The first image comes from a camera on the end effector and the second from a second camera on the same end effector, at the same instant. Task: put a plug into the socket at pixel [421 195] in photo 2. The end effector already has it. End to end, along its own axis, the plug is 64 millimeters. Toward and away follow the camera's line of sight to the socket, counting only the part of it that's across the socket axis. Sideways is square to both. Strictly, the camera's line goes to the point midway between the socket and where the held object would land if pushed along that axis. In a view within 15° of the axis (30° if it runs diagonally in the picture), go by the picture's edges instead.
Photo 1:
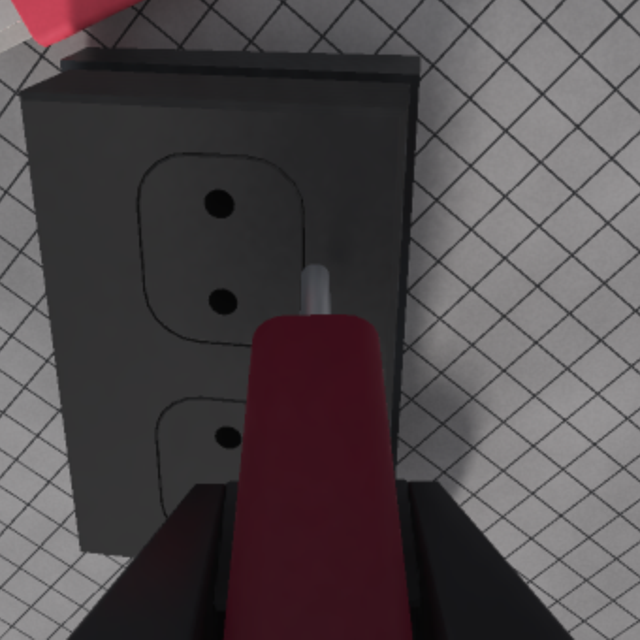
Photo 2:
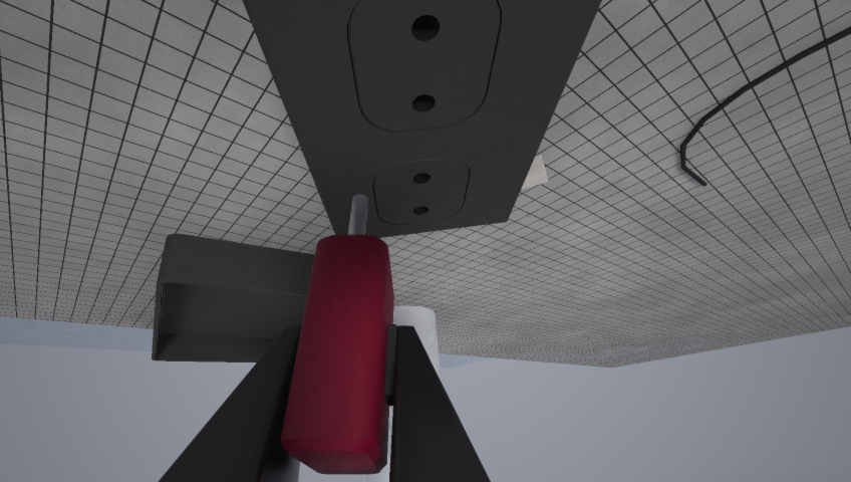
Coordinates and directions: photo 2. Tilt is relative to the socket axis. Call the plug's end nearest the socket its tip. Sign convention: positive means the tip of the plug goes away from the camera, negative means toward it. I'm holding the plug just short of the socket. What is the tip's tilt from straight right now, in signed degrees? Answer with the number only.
11
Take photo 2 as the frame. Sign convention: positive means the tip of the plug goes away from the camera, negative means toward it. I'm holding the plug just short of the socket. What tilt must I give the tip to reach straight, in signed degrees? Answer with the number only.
-11
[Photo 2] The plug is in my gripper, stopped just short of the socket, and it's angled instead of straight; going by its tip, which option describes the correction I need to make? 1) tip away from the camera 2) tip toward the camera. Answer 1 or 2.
2
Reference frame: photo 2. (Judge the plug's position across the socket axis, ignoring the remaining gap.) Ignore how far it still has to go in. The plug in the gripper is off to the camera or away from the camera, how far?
To the camera, 6.3 mm.
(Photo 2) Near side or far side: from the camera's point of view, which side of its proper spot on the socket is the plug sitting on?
Near side
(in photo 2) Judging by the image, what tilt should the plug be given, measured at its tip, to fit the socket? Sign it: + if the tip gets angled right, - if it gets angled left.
-8°
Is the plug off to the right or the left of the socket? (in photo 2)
It's off to the left.
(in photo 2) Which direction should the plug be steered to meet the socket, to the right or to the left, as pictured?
It should be steered to the right.
